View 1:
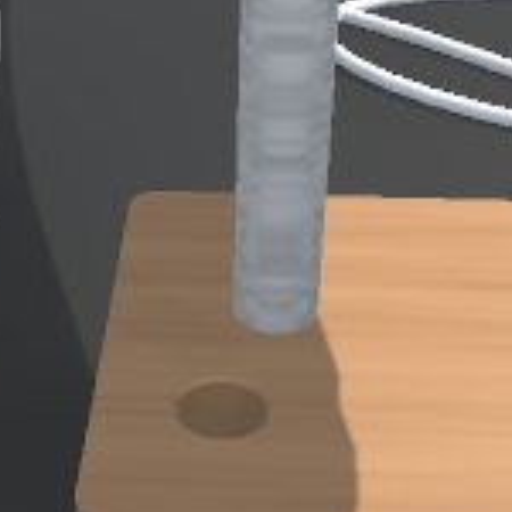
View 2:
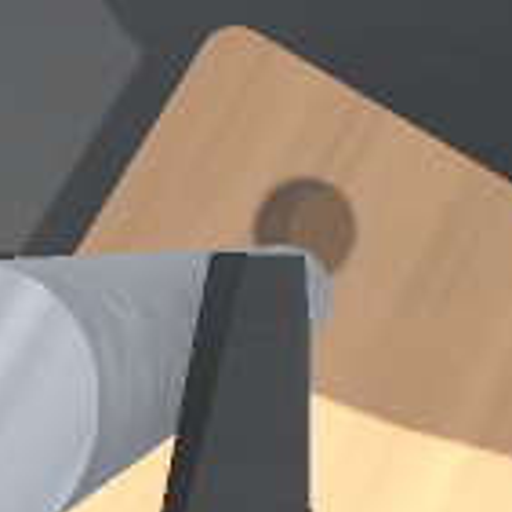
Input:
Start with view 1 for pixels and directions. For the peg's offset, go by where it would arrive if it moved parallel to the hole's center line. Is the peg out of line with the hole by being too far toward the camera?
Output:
No
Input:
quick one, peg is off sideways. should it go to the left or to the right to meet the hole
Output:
to the left
